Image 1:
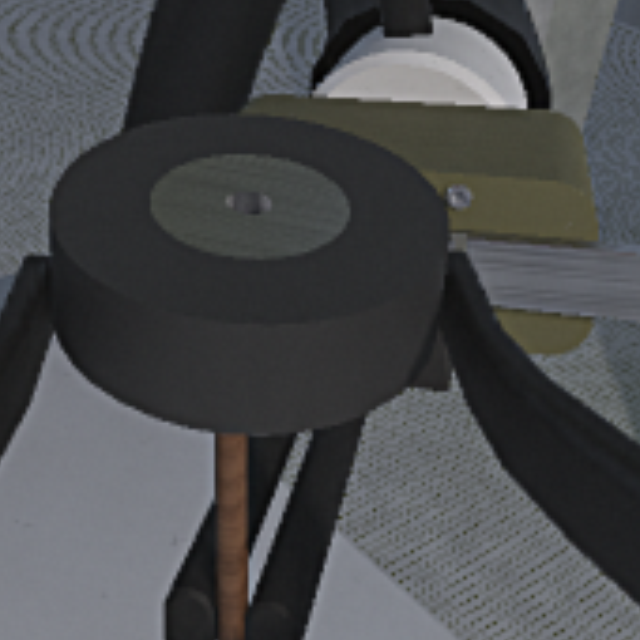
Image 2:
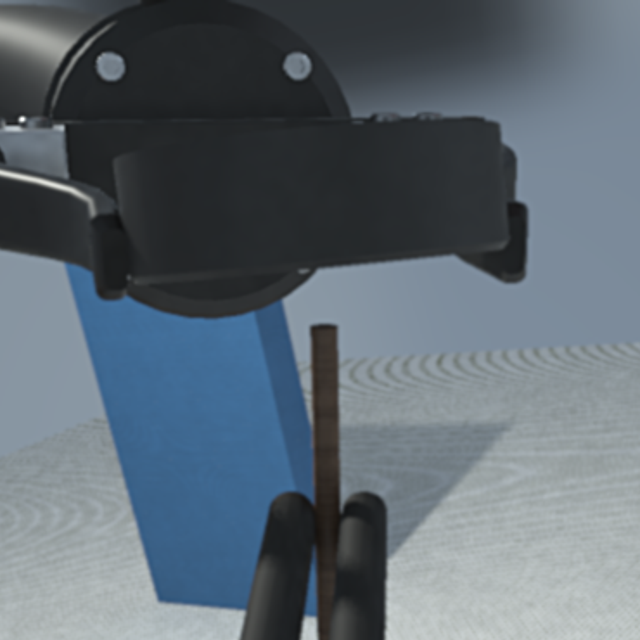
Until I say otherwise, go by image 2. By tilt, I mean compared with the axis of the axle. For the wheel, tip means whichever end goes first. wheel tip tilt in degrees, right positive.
5.0
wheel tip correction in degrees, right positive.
-5.0
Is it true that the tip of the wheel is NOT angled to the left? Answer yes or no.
yes
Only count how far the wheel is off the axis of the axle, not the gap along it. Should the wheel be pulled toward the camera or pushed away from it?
pushed
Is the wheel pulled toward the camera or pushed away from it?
pulled
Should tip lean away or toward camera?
away
